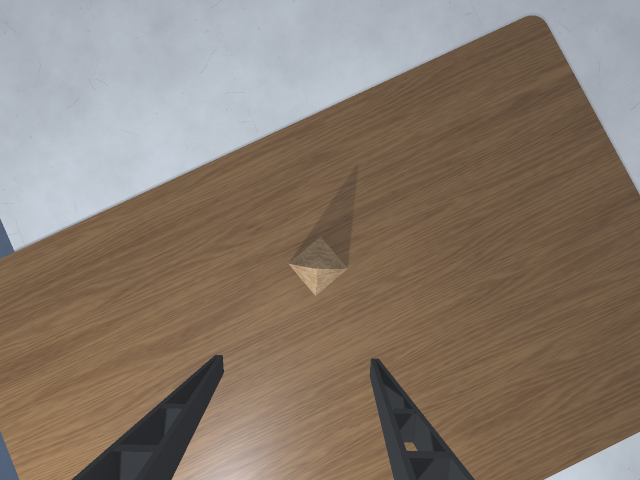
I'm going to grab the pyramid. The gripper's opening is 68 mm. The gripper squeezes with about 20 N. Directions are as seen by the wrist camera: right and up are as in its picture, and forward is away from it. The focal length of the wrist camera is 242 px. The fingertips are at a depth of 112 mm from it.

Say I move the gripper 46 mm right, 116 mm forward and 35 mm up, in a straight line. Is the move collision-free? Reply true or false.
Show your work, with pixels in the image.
Path of the gripper's tip: [296, 365] to [357, 264]
Height above the table: 134 mm to 19 mm
After 110 mm, a finger hits the pyramid at [313, 268].
Answer: false

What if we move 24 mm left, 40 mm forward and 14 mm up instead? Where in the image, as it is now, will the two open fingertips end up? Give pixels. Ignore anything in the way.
[211, 309] and [319, 311]

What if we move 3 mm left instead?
[216, 363] and [363, 367]
